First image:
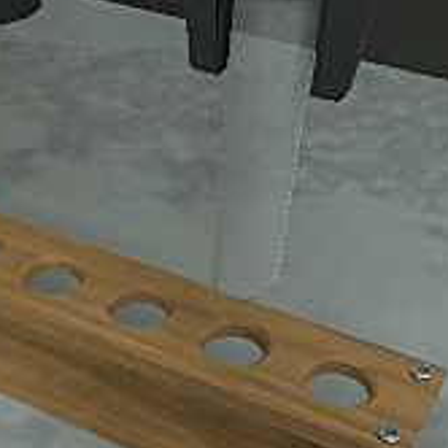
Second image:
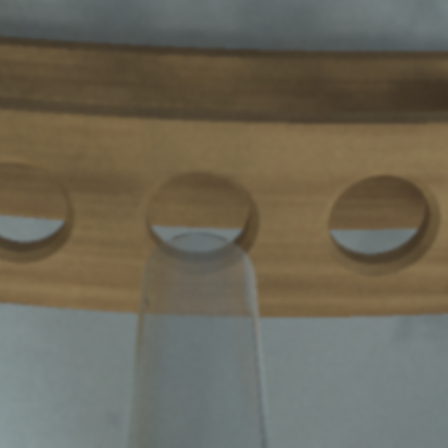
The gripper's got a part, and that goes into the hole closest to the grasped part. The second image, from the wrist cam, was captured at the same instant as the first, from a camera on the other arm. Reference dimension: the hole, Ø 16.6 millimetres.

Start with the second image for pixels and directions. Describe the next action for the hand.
It's lined up and straight, so slide it straight in.
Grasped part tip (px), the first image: (243, 282)
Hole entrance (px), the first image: (234, 341)
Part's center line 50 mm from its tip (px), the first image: (270, 65)
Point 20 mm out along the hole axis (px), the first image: (242, 276)
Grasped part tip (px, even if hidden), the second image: (198, 277)
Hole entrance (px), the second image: (197, 222)
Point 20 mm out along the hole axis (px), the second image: (196, 285)
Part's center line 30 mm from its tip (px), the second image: (197, 398)
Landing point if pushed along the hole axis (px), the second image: (198, 221)
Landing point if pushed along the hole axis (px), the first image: (236, 340)
